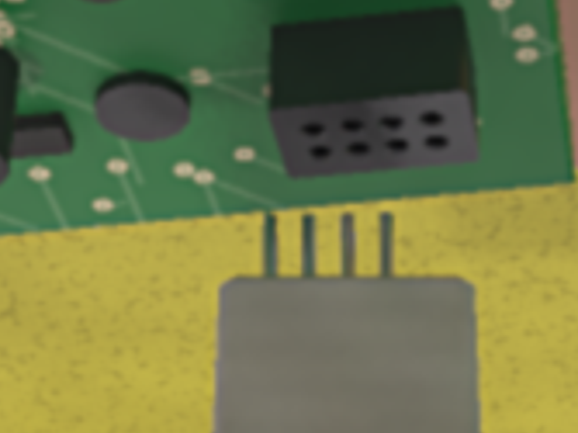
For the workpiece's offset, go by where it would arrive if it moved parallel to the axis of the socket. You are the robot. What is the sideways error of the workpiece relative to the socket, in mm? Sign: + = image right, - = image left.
-3 mm
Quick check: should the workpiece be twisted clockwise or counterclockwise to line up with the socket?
counterclockwise
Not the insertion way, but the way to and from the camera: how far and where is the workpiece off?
5 mm too far from the camera
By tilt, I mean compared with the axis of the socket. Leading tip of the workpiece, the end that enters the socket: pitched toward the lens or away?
Toward the lens
